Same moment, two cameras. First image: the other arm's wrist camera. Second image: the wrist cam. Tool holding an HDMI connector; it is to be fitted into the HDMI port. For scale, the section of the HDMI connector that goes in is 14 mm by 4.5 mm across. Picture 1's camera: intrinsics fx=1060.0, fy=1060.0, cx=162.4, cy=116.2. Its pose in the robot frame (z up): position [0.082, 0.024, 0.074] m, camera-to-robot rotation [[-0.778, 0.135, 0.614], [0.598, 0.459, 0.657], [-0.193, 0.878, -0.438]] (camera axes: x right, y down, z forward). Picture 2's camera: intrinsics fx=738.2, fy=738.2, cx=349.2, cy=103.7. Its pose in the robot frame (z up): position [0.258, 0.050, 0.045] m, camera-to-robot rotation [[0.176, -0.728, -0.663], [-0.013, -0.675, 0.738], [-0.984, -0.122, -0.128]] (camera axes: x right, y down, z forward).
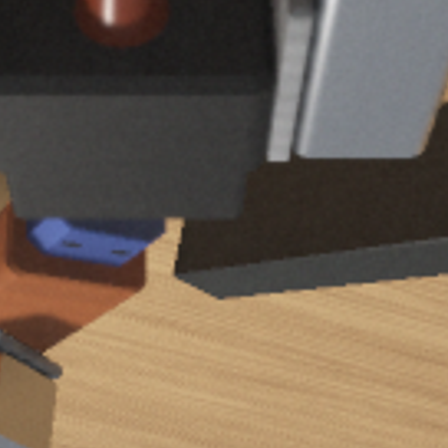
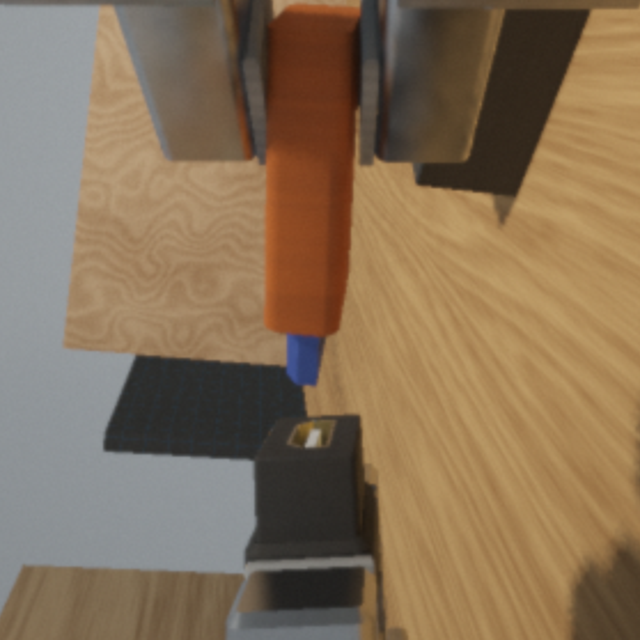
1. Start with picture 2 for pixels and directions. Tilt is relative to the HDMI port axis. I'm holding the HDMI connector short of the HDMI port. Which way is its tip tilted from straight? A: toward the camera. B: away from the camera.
B
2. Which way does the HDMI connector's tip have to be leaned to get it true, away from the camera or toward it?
Toward
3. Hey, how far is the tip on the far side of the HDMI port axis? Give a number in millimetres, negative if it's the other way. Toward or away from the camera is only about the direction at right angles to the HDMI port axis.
-2.1
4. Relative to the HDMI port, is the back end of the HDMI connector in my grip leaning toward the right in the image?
Yes
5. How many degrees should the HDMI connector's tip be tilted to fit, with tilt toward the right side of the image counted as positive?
4°
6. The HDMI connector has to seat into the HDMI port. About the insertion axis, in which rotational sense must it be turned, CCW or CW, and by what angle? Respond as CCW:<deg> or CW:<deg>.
CCW:3
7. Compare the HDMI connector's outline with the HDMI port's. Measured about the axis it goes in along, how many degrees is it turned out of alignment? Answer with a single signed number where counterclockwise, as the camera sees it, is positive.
-3 degrees
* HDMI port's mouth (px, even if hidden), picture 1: [129, 163]
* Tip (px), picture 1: [112, 217]
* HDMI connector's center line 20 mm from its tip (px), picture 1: [45, 271]
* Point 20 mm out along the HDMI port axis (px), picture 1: [133, 255]
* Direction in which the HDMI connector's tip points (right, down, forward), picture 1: [0.47, -0.41, -0.78]
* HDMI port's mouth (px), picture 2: [312, 433]
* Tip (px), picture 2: [307, 354]
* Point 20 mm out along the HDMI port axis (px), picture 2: [305, 290]
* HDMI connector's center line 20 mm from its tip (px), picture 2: [311, 228]
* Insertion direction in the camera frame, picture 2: [0.06, 0.98, -0.19]
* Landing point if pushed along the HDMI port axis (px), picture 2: [311, 437]
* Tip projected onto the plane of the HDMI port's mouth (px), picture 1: [108, 163]
